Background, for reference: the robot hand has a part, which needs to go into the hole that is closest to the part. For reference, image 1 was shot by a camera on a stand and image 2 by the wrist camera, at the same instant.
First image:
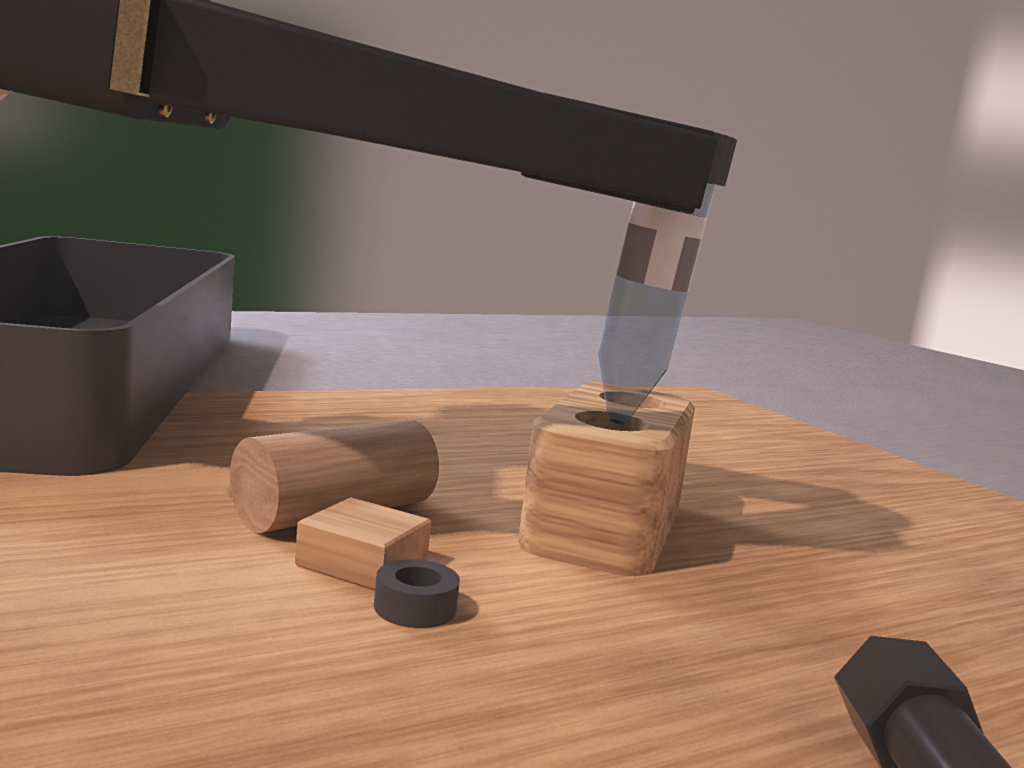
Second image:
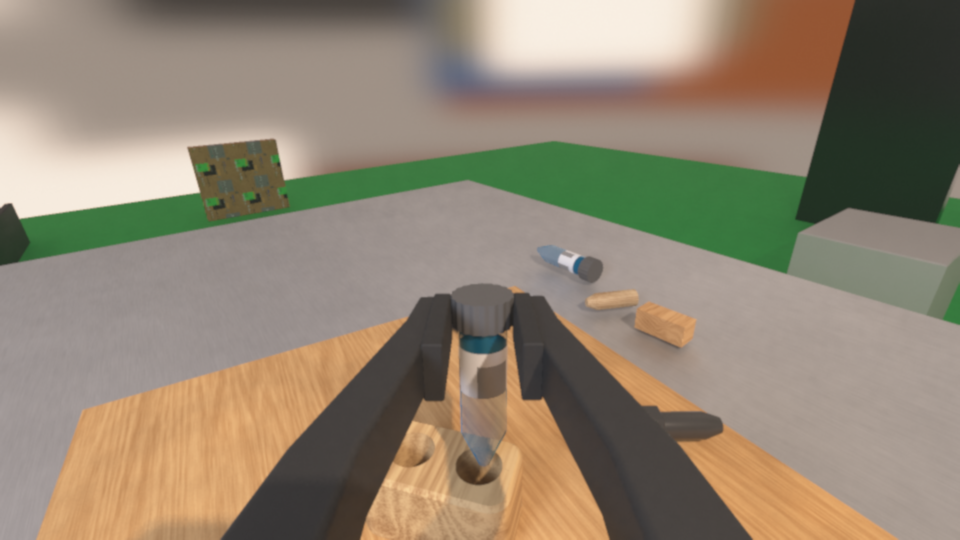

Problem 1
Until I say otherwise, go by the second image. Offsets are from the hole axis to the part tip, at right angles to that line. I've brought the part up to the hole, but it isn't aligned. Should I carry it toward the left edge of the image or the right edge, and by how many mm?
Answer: The left edge, 2.2 mm
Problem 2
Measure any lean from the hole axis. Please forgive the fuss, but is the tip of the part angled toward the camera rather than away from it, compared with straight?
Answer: Yes
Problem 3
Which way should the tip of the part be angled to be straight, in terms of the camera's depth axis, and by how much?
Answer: Away from the camera, 6°
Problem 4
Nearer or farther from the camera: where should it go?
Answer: nearer
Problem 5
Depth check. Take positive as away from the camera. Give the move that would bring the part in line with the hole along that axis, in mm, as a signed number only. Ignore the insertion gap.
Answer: -1.1
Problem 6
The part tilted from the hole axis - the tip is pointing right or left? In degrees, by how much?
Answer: left, 1°
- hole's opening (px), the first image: (612, 420)
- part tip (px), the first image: (617, 421)
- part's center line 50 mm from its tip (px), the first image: (663, 236)
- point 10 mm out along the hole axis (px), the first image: (617, 384)
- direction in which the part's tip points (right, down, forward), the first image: [-0.21, 0.95, 0.22]
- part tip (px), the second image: (484, 462)
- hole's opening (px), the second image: (479, 465)
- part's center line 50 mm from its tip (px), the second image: (483, 358)
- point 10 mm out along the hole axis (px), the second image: (478, 447)
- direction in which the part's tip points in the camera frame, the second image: [0.01, 0.95, 0.32]
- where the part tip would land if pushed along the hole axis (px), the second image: (484, 463)
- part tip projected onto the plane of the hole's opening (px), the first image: (617, 423)
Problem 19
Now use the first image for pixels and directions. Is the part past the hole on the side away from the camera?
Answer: No
